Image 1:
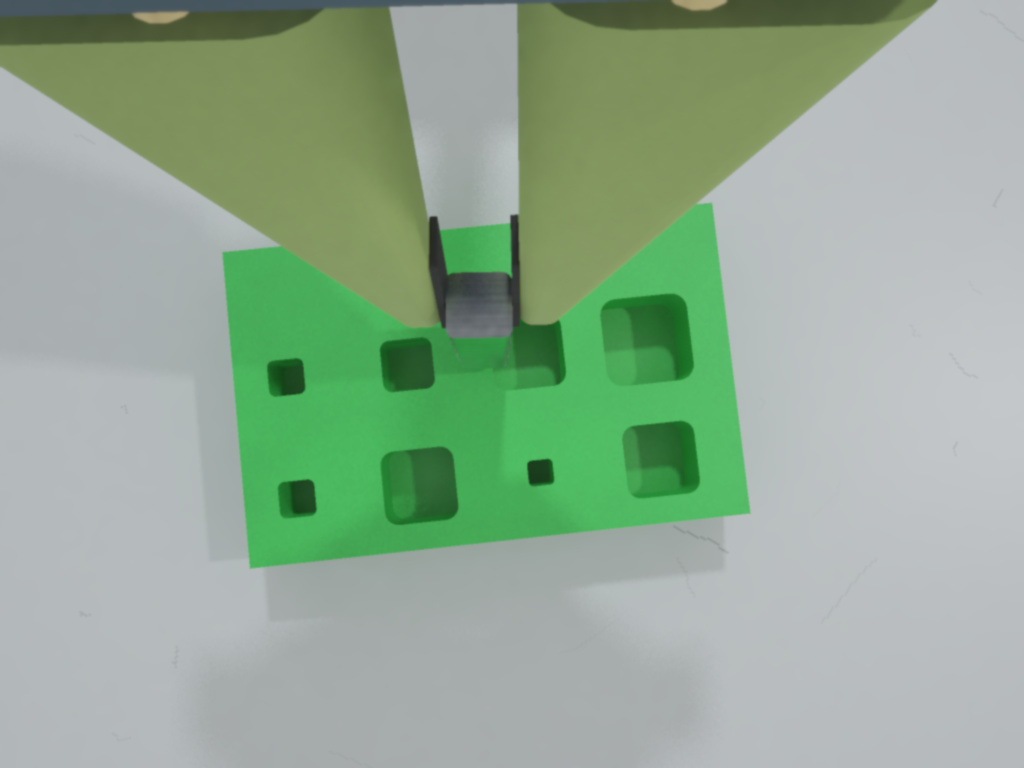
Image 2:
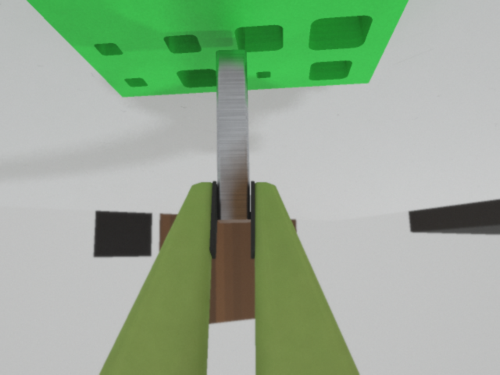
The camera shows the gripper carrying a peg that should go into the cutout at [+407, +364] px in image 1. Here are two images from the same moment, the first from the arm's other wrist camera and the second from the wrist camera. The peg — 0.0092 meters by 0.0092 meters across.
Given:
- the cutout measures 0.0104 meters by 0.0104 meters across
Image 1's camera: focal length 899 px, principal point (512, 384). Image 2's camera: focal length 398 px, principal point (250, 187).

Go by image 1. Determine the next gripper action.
Roll the peg 5.0 degrees counterclockwise, as seen from its tail end. Shift the peg 15 mm left and 3 mm toward the bottom of the picture. Then guide it straight in.
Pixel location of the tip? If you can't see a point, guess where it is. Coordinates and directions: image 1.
(483, 344)
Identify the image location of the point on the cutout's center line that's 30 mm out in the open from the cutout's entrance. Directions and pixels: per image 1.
(389, 348)
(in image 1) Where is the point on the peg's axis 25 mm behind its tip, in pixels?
(481, 328)
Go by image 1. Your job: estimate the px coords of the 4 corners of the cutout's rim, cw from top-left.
(378, 341), (430, 336), (435, 387), (383, 393)
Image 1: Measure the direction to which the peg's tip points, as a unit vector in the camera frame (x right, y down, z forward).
[-0.02, 0.07, 1.00]
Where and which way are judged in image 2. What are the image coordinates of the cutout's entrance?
(183, 44)
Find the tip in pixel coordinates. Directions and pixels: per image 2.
(231, 57)
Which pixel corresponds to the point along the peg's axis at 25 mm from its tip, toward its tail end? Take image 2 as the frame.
(233, 136)
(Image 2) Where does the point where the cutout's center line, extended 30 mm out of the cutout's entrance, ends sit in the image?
(182, 135)
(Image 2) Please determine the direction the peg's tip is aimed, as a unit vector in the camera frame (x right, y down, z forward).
[-0.02, -0.98, 0.18]
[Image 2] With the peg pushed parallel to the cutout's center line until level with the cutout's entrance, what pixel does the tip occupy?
(231, 38)
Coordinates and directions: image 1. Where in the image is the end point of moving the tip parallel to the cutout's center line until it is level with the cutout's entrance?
(484, 348)
